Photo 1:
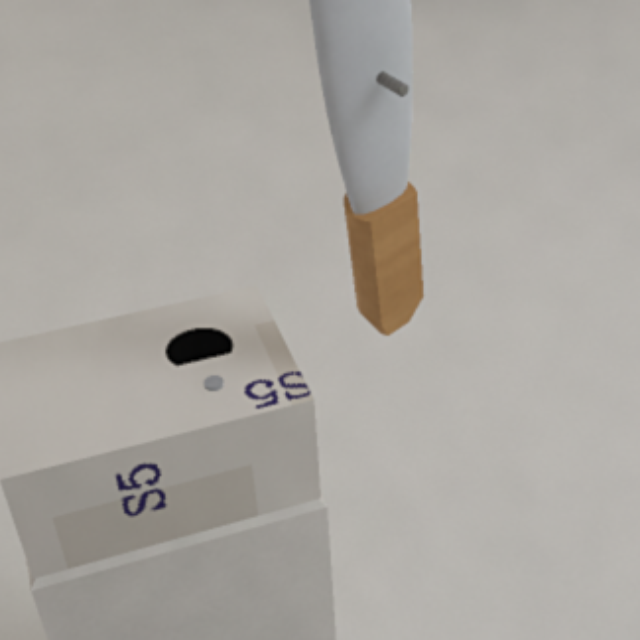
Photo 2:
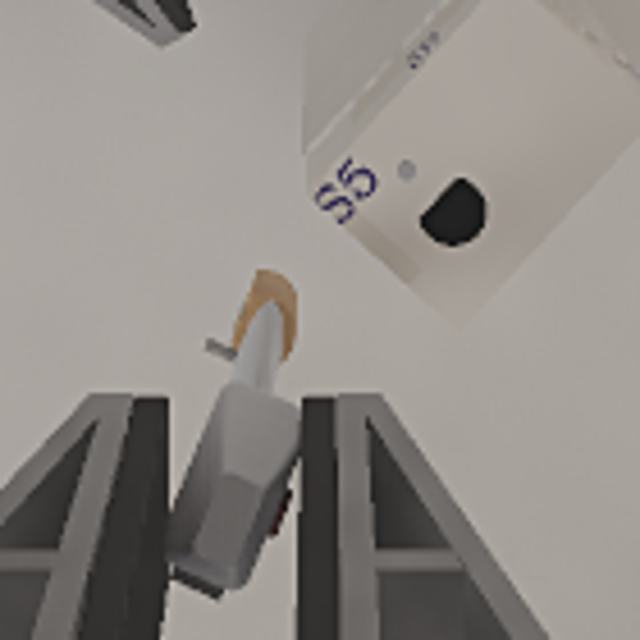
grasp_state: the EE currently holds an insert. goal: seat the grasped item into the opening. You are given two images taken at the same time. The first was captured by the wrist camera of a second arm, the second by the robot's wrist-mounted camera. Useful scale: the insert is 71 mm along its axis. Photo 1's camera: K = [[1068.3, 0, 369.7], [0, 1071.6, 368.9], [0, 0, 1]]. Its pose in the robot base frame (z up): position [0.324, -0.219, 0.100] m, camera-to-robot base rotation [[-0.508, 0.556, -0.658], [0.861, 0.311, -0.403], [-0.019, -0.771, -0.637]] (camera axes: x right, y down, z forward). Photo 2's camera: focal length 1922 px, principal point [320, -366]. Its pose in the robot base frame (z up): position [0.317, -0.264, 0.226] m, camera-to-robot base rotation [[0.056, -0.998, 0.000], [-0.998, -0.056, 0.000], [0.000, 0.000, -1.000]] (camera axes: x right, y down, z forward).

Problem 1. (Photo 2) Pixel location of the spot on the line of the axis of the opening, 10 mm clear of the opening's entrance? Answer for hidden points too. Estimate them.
[459, 242]

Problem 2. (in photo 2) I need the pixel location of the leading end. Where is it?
[265, 298]

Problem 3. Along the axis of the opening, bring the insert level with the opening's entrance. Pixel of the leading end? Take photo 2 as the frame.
[266, 283]

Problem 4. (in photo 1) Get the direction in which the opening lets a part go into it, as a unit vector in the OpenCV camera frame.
[0.02, 0.77, 0.64]

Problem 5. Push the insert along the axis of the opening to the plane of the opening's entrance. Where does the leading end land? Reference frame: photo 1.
[392, 358]

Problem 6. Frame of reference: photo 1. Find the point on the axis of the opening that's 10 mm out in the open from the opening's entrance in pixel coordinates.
[187, 268]

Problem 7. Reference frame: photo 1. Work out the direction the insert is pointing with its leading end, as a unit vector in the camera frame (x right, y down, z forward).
[0.08, 0.68, 0.73]

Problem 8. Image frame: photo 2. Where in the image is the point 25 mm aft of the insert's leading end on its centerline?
[255, 355]

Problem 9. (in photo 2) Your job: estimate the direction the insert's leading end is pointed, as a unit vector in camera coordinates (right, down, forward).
[0.00, 0.15, 0.99]

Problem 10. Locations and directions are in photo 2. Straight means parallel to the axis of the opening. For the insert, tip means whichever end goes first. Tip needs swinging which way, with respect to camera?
Toward the camera.

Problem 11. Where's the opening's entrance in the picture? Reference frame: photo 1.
[199, 348]

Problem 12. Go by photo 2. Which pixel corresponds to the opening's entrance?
[452, 211]

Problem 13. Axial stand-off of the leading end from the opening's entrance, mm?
4.4 mm

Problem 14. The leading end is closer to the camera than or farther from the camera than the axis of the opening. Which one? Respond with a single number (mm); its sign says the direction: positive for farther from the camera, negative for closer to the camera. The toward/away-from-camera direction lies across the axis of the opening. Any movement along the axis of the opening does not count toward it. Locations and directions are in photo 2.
+6.1

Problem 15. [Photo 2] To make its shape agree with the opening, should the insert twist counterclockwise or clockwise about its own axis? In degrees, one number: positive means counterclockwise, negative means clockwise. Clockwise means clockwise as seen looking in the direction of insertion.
-19.3

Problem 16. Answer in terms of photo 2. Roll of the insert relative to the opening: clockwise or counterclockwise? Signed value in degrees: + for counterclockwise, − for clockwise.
+19.3

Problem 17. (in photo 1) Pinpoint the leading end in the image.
[392, 324]

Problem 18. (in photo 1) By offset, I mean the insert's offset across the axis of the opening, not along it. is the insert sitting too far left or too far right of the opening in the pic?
too far right

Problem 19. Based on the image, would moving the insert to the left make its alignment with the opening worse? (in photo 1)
No

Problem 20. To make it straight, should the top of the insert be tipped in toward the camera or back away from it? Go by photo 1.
It should be tipped 7.1 degrees back away from the camera.
